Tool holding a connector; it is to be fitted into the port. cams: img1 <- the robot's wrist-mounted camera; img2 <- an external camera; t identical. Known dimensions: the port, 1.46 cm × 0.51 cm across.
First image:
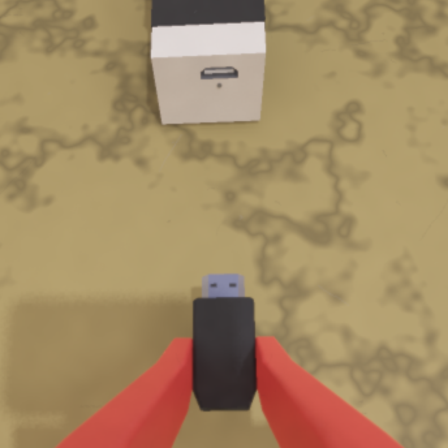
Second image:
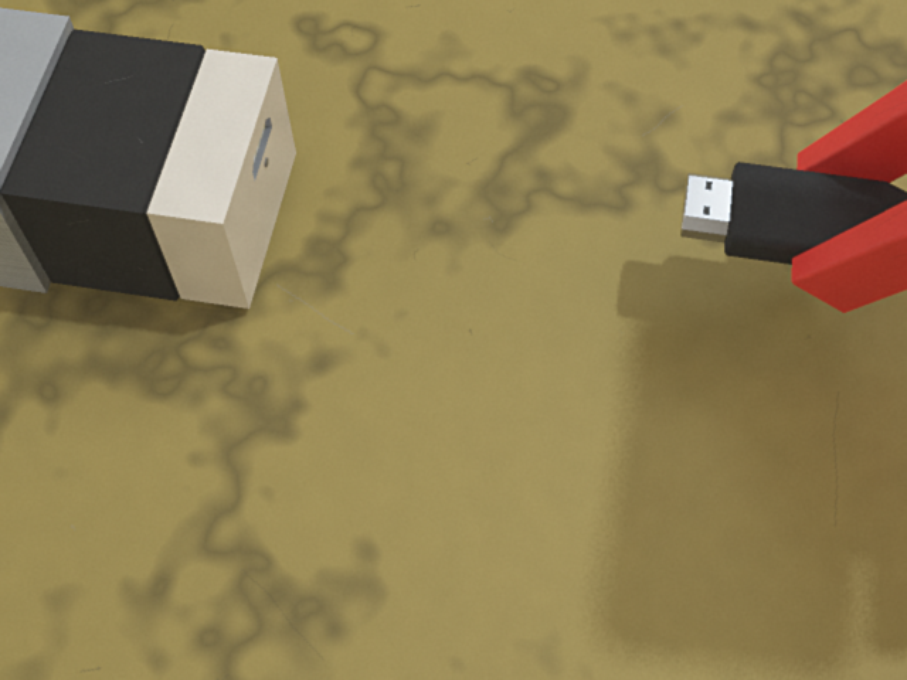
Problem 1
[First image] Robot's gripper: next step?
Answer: It's lined up and straight, so push it straight in.
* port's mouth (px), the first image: (219, 73)
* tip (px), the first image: (223, 276)
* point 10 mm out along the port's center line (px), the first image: (219, 93)
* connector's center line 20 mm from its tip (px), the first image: (223, 332)
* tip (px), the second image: (684, 201)
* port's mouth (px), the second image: (261, 146)
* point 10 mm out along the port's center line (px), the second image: (308, 152)
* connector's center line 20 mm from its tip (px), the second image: (785, 215)
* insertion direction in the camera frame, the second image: [-0.98, -0.14, 0.10]
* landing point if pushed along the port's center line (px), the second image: (262, 145)
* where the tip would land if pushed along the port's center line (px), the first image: (219, 73)

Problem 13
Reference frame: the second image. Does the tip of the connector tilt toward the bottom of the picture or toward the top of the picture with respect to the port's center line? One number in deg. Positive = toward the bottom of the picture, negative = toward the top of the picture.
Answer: 0
